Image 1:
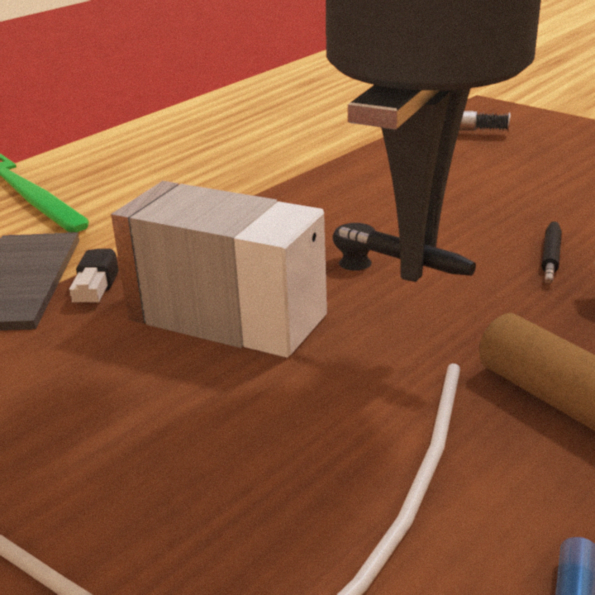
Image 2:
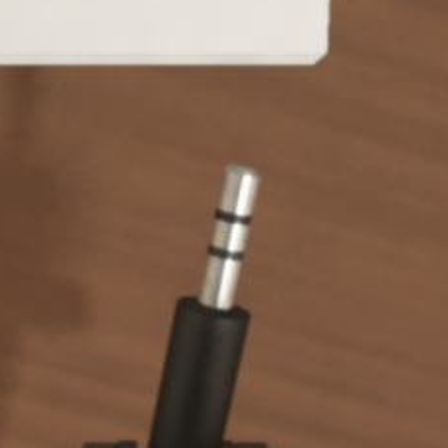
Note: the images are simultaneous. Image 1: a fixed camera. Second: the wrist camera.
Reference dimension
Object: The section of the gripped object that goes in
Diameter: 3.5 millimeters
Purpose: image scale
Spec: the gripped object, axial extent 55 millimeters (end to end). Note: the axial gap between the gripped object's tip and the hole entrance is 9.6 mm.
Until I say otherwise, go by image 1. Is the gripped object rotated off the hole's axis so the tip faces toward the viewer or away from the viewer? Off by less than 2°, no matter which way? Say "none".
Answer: Away
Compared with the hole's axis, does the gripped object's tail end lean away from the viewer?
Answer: No
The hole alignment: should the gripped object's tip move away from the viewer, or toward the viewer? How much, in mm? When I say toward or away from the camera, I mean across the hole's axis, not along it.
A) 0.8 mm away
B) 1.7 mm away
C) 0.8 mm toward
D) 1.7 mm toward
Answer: D
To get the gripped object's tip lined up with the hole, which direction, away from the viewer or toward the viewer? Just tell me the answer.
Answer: Toward
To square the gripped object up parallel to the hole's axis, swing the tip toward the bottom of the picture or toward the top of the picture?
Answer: Down
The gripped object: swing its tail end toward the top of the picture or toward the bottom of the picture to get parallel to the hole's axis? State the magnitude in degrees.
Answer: Up, 5°
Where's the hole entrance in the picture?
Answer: (314, 237)
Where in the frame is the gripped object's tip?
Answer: (340, 231)
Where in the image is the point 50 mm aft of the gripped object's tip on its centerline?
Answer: (459, 265)
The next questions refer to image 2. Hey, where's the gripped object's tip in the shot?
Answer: (243, 166)
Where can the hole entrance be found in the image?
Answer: (207, 60)
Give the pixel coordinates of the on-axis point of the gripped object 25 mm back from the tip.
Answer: (192, 411)
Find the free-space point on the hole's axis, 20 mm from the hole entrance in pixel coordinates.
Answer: (205, 268)
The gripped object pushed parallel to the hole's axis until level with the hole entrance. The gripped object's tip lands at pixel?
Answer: (245, 61)
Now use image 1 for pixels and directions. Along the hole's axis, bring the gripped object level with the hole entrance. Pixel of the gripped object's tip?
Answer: (317, 227)
